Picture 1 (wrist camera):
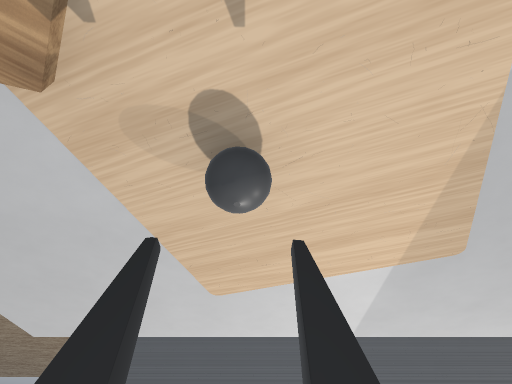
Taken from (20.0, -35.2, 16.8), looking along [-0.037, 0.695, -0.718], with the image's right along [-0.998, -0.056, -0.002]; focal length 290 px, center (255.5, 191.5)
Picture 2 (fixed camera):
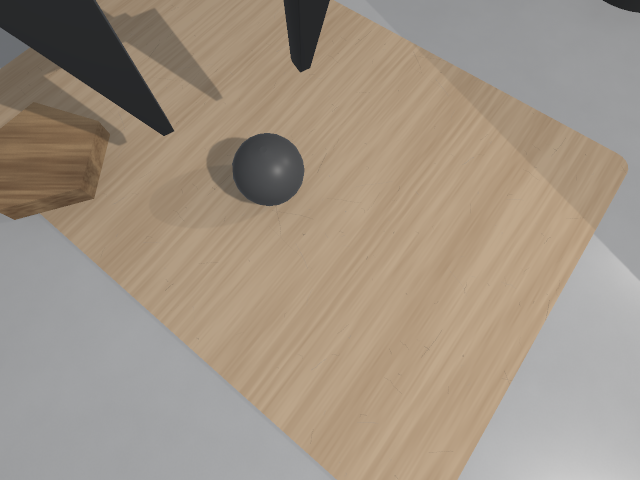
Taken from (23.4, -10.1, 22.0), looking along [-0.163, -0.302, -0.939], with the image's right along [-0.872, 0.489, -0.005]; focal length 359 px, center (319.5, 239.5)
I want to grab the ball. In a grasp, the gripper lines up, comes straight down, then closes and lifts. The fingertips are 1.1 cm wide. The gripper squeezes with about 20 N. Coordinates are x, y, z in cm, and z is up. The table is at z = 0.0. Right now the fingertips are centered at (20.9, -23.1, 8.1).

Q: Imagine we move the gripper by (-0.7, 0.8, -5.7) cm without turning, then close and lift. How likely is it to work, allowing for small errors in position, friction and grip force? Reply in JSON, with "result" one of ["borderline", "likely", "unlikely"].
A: {"result": "likely"}
